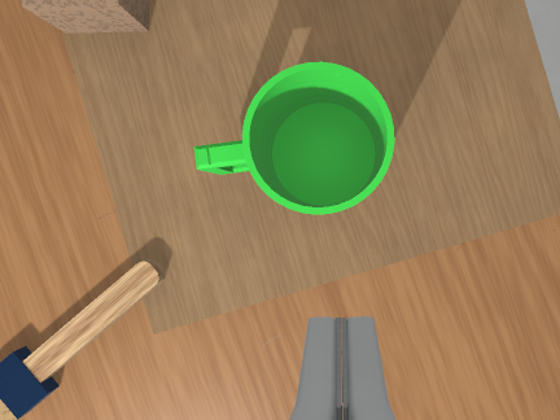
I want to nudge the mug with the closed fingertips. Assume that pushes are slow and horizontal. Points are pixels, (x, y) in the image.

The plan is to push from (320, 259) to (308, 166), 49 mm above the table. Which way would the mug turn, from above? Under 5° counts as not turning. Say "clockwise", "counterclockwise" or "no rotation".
no rotation
